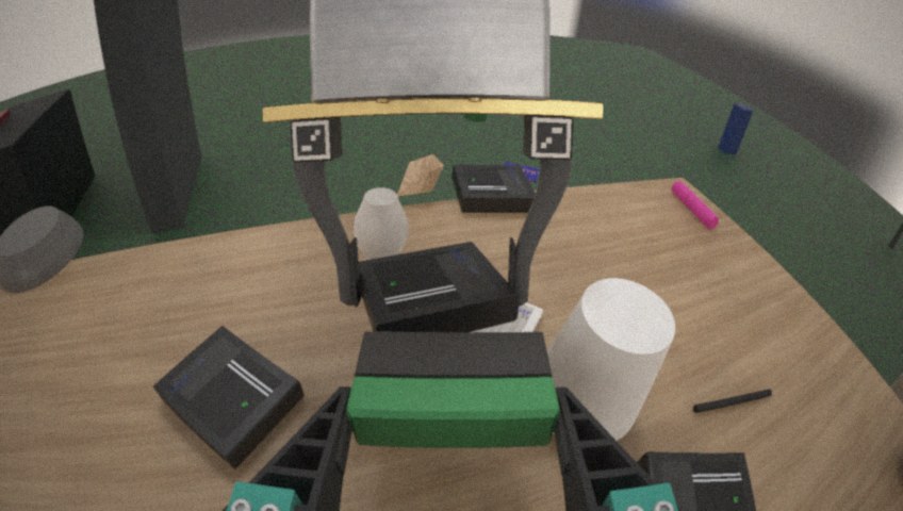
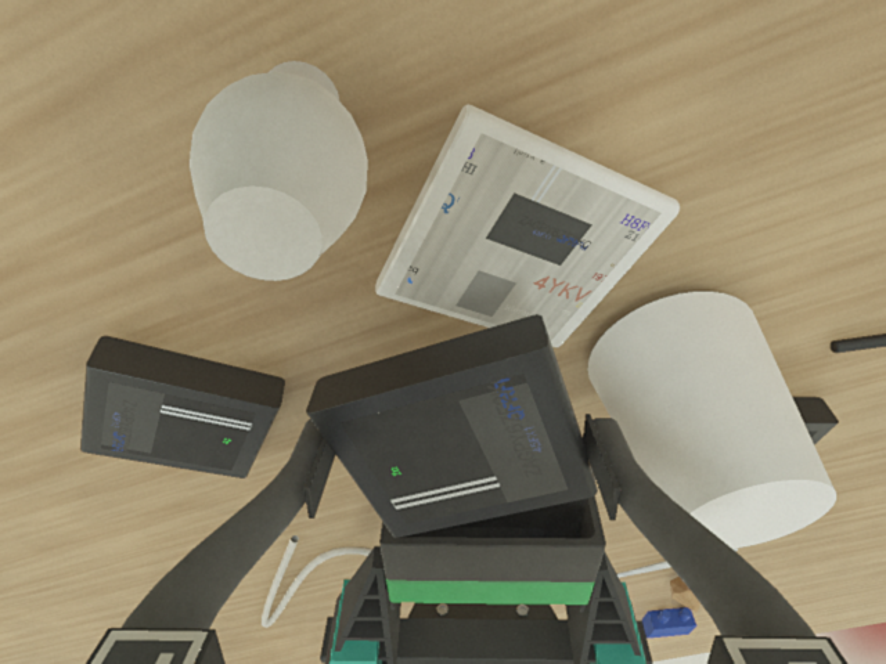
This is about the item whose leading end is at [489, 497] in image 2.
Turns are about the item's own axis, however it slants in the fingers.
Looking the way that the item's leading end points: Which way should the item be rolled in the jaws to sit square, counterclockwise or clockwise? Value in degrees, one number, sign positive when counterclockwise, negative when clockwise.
1
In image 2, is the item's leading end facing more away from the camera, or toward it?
Away
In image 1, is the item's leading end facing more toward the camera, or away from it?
Toward
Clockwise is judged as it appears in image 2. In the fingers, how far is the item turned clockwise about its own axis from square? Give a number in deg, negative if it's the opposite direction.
1
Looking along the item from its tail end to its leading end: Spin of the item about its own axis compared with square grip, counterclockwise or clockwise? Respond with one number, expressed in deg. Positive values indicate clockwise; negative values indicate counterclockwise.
1
